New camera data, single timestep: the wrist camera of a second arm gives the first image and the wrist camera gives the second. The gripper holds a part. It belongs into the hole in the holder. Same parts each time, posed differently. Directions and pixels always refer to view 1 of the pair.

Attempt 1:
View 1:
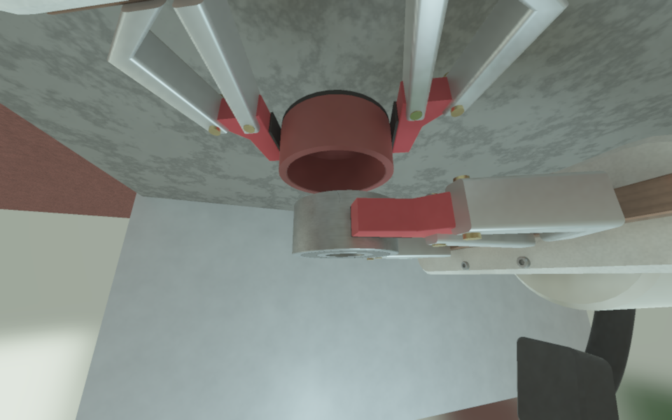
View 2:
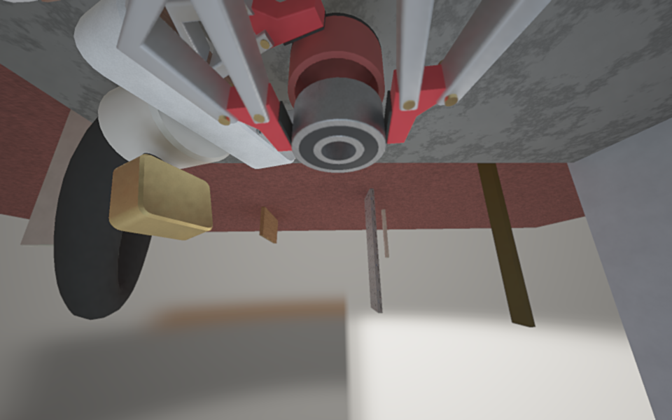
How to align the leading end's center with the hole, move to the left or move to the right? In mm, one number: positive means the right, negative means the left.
-3.3

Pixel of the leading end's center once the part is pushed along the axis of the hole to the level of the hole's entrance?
(343, 178)

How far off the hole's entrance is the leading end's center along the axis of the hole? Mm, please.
15.4 mm

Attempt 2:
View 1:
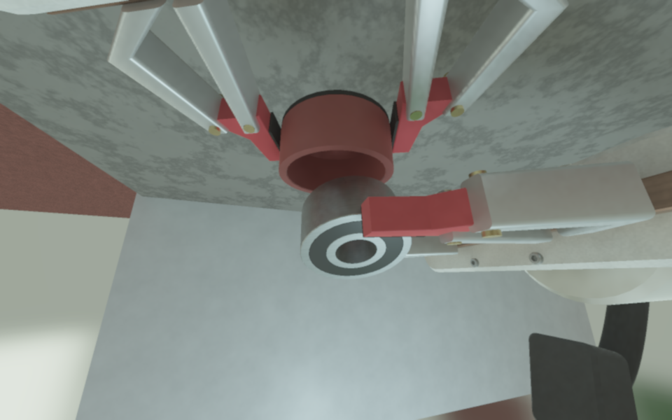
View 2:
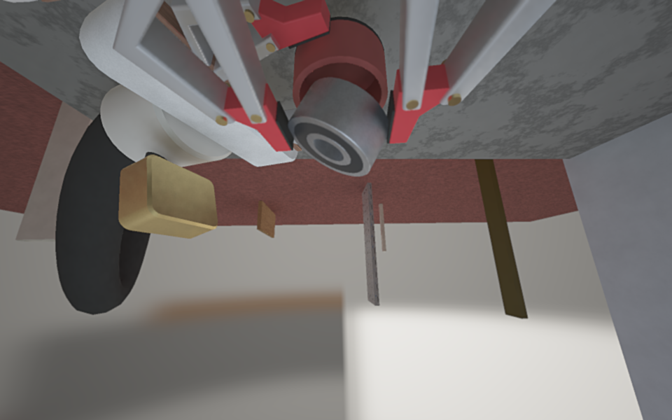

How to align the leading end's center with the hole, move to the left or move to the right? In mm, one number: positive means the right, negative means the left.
-6.0

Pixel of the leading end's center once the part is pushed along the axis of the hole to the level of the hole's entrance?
(348, 181)

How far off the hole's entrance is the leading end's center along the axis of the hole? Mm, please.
17.5 mm

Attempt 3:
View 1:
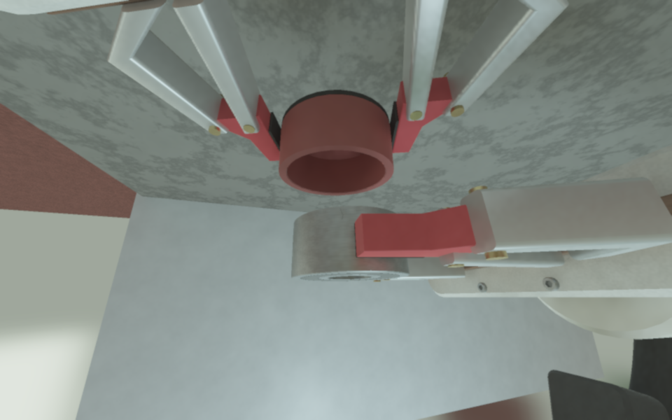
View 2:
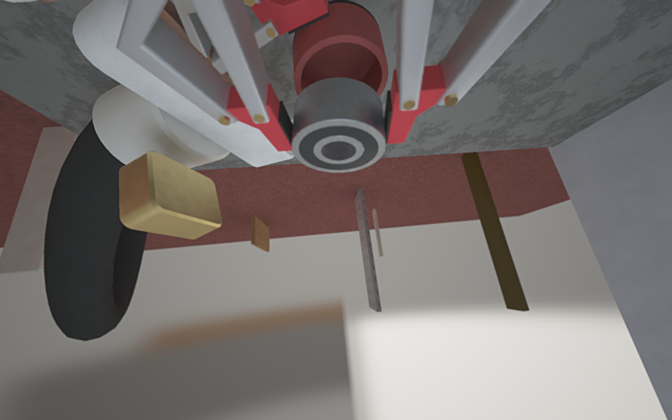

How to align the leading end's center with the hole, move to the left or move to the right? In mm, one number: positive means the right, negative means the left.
-4.7

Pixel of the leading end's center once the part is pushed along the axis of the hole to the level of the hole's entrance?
(346, 173)

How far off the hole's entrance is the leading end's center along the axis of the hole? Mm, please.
24.9 mm

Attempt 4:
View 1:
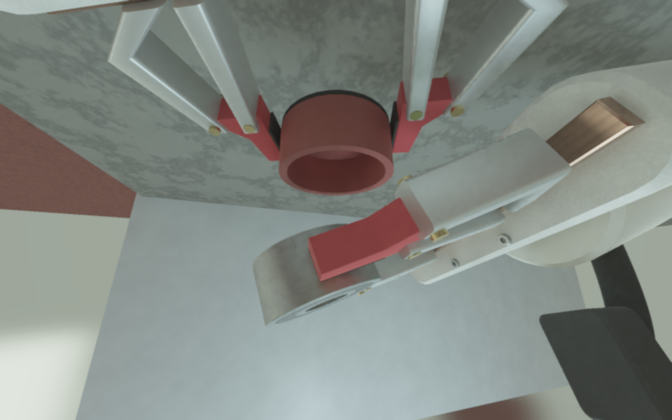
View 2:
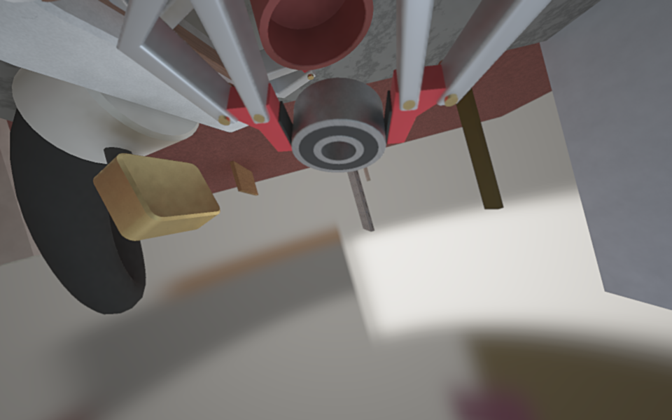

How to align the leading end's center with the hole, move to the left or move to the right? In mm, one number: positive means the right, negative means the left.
12.1

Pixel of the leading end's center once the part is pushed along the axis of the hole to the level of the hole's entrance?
(310, 174)

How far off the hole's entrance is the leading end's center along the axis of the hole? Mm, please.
35.7 mm
